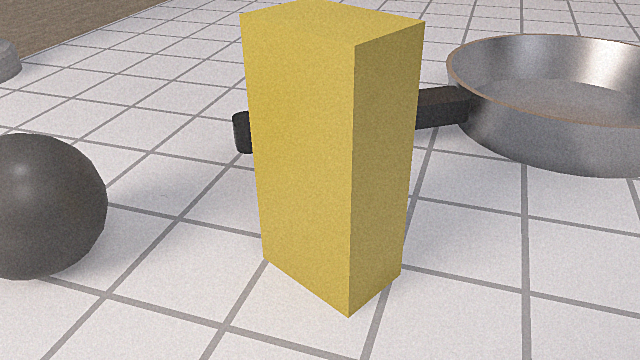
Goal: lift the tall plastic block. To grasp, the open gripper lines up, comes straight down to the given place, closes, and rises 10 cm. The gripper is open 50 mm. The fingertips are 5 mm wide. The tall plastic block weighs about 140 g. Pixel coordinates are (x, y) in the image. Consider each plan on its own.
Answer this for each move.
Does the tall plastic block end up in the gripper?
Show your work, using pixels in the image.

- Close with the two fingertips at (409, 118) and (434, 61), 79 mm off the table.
Way in: clear.
The fingers overlap it by 21 mm from their tips.
They meet a corner or a slope.
That's too steep for friction to hold.
Answer: No

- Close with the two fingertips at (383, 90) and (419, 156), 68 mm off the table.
Way in: clear.
The fingers overlap it by 32 mm from their tips.
They meet a corner or a slope.
That's too steep for friction to hold.
Answer: No
